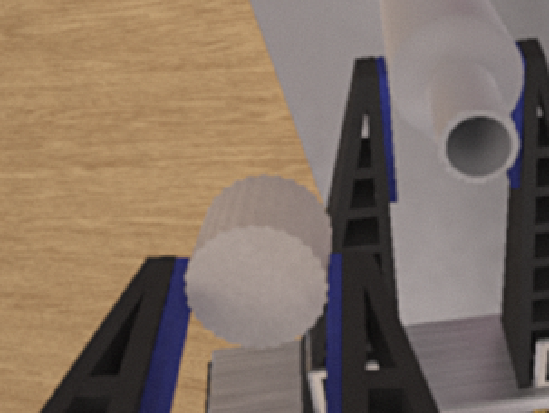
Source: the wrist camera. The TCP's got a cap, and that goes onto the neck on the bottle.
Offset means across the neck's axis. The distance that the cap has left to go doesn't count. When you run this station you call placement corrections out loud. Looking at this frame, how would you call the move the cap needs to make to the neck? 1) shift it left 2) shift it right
2
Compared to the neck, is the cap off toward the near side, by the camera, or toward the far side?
Toward the far side, 10 mm.
